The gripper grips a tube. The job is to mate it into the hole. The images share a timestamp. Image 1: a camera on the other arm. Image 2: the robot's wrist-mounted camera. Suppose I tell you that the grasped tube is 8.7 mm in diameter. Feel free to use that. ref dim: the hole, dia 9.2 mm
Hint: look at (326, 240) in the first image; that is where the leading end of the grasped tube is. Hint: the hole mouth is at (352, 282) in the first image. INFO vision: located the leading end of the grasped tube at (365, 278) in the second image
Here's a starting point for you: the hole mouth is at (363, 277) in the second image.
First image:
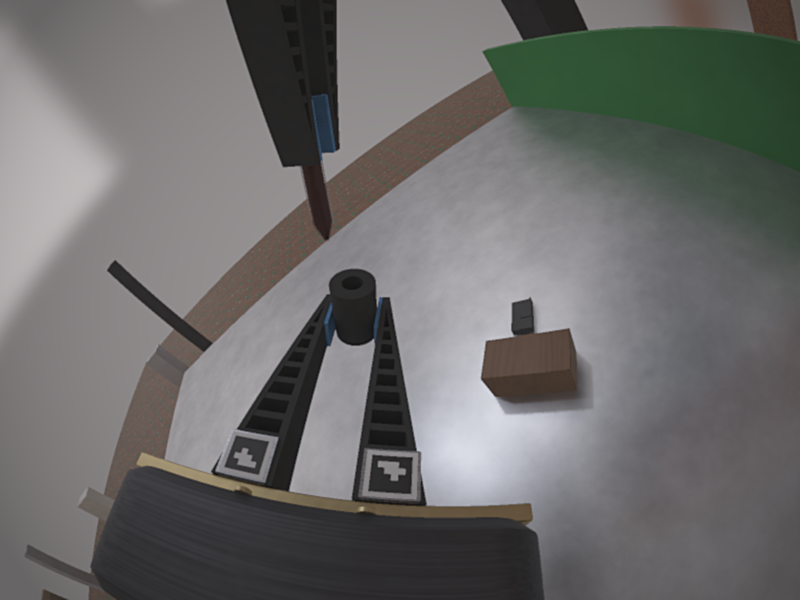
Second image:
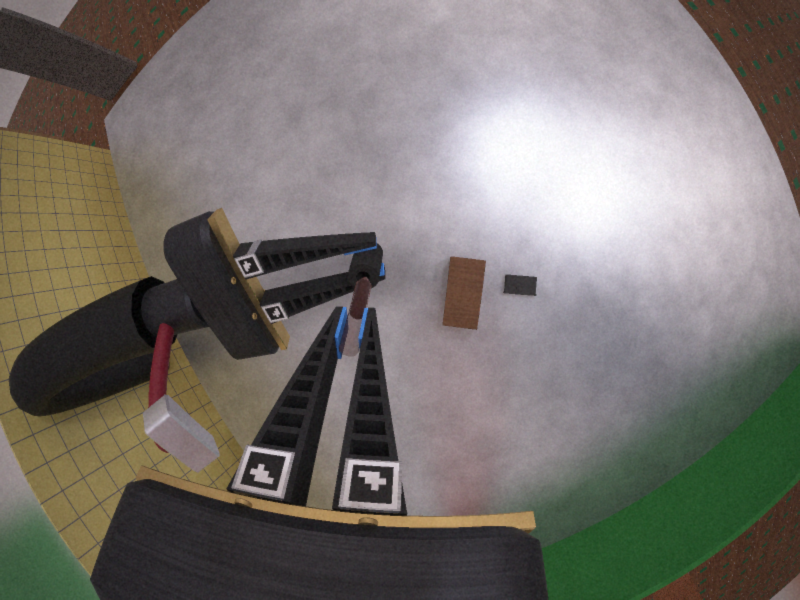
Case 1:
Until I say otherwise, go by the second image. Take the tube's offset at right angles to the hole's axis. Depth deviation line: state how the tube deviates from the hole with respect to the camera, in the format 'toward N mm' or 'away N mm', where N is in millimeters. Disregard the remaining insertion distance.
toward 12.4 mm
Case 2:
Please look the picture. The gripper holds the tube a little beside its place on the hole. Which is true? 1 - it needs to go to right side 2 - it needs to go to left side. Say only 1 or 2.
2
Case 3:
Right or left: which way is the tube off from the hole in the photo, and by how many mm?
Right, 1.4 mm
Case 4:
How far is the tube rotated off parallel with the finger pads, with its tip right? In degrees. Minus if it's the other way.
0
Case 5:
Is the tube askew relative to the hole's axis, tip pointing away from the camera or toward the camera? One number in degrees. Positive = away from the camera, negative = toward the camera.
5
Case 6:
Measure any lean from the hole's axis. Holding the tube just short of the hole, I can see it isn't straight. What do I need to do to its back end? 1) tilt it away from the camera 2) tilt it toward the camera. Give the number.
1
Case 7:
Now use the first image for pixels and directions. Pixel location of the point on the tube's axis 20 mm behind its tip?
(317, 196)
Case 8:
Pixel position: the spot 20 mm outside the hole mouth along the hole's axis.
(348, 243)
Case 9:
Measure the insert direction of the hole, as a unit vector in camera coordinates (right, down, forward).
[-0.02, 0.72, 0.70]
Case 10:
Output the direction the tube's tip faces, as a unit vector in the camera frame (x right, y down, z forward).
[0.07, 0.74, 0.67]
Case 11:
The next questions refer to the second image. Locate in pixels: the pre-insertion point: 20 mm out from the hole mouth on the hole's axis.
(358, 297)
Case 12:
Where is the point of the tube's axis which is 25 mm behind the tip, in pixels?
(359, 303)
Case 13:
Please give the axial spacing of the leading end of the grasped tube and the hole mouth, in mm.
16.9 mm
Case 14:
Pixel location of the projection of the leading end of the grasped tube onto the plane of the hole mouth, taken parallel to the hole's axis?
(368, 262)
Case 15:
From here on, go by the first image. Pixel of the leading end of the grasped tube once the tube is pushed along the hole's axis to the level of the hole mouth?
(331, 272)
